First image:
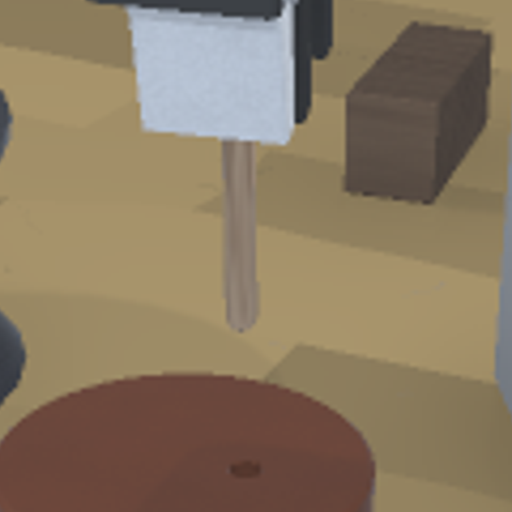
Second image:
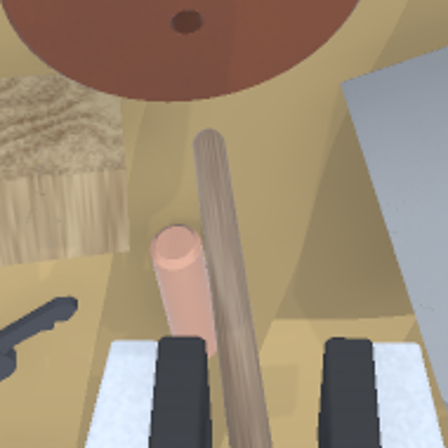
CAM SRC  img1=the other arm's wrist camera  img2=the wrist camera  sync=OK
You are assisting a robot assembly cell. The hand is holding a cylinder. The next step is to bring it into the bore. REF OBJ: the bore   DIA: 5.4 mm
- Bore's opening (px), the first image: [245, 468]
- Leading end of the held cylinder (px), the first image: [241, 329]
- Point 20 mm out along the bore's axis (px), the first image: [245, 354]
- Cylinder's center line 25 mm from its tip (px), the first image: [239, 174]
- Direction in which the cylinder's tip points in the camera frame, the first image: [-0.07, 0.83, 0.55]
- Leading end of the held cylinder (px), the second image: [207, 132]
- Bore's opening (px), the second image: [187, 22]
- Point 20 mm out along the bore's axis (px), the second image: [203, 114]
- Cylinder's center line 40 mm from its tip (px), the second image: [244, 400]
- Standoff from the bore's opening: 24.1 mm
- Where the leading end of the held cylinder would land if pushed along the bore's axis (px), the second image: [187, 20]
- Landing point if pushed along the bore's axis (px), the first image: [242, 468]
